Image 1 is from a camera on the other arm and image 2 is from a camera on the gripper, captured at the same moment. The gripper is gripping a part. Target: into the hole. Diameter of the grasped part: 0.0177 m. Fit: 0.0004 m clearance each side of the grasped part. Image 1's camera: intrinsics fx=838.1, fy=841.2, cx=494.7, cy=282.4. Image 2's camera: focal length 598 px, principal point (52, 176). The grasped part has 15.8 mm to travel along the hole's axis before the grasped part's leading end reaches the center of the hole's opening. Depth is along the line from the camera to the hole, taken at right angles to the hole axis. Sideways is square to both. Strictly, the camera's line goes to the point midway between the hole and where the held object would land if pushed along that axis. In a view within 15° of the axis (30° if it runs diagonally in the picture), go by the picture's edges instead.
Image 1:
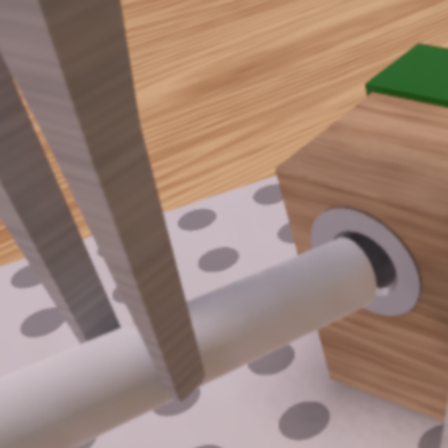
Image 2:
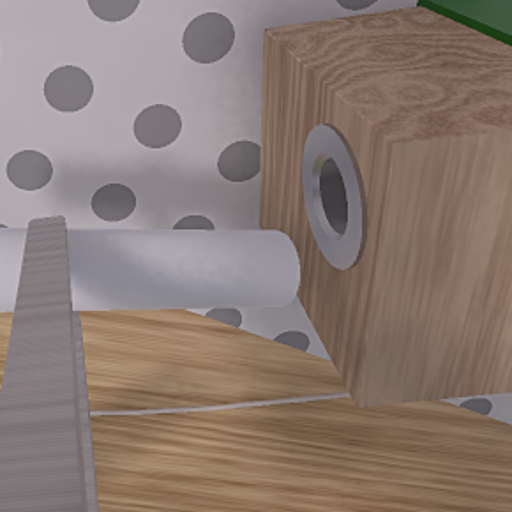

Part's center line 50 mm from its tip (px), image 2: (68, 269)
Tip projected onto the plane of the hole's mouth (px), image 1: (388, 236)
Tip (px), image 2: (277, 268)
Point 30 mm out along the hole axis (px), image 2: (203, 212)
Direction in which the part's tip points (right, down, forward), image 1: [0.69, -0.36, 0.63]
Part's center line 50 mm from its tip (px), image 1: (160, 358)
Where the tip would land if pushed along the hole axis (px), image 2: (346, 260)
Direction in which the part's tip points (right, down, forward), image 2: [0.98, 0.03, 0.20]
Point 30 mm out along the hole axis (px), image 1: (294, 333)

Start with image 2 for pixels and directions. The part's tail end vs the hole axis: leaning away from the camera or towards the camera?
Towards
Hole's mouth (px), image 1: (364, 264)
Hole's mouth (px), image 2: (328, 196)
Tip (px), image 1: (352, 272)

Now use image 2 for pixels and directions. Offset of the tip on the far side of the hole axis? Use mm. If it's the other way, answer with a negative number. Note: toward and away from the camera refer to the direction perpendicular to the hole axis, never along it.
-3.8

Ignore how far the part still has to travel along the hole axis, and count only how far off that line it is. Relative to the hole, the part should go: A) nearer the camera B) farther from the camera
B
